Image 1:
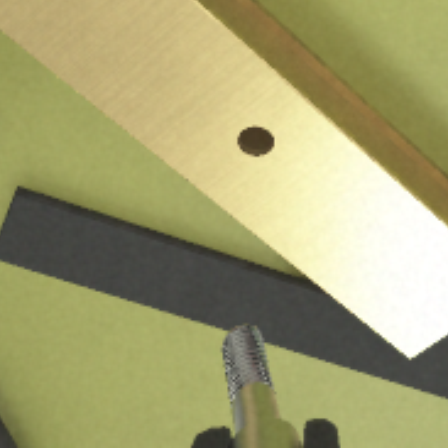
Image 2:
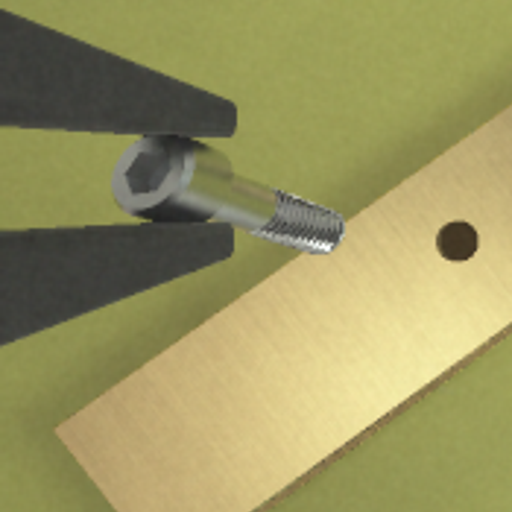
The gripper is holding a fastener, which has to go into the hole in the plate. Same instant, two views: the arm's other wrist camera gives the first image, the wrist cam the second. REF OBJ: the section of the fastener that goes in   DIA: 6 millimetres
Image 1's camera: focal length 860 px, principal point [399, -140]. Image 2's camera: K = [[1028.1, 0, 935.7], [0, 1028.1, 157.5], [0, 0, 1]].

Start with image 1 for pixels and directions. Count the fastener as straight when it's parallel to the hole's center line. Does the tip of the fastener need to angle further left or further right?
Further right
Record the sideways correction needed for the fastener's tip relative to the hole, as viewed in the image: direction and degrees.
Right, 12.7°
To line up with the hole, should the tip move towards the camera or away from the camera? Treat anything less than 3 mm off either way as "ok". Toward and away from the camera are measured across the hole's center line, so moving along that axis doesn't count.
ok
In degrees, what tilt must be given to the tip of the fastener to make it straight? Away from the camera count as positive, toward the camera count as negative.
-16.7°
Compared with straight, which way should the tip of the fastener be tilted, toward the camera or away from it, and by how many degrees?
Toward the camera, 16.7°
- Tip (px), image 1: [242, 342]
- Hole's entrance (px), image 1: [256, 141]
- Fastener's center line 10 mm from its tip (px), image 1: [251, 392]
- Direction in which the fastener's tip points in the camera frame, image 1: [-0.30, -0.12, 0.95]
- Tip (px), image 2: [325, 233]
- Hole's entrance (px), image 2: [457, 241]
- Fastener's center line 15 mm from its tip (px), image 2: [233, 201]
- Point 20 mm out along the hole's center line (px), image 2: [405, 249]
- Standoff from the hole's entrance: 44 mm
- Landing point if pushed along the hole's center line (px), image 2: [458, 220]
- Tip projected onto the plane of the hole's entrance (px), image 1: [274, 140]
